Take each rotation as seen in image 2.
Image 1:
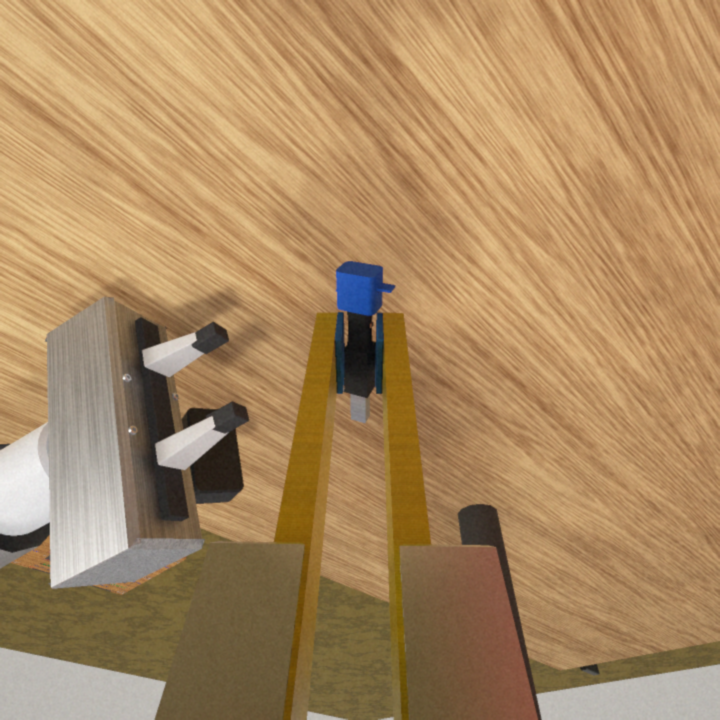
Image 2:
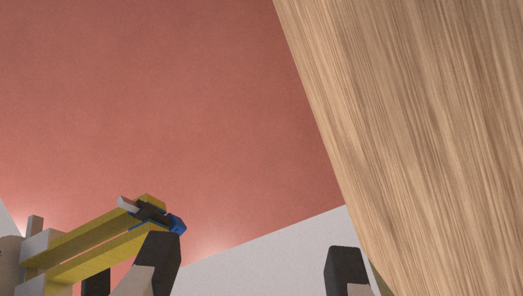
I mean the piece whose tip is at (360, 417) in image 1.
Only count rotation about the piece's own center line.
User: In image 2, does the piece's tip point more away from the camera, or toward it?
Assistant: Toward

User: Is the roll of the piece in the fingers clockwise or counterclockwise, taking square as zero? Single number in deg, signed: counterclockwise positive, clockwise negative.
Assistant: 22
